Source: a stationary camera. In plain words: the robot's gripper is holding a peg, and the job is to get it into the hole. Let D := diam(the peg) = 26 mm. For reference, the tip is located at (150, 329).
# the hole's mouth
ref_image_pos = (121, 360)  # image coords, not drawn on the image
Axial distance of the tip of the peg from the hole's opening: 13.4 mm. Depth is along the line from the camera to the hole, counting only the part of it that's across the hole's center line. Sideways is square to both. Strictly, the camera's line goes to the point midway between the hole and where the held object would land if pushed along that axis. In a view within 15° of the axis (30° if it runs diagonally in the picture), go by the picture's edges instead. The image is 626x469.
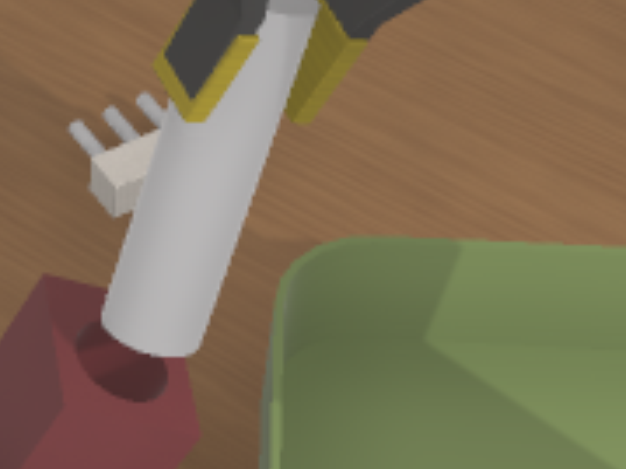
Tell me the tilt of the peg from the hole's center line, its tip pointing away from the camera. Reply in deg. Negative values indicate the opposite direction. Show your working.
If it were straight, the peg would be seen about 52° from end-on
It's seen about 63° from end-on
Its tail end leans 63 - 52 = 11° away from the camera, so its tip points towards the camera
=> -11
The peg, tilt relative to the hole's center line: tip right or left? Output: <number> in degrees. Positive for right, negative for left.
16
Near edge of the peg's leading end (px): (133, 348)
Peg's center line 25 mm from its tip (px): (180, 241)
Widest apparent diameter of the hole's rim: 104 px
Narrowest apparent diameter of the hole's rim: 66 px
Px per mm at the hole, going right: 3.9
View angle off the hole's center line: 51°
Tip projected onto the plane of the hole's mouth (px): (126, 363)
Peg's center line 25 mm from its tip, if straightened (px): (199, 262)
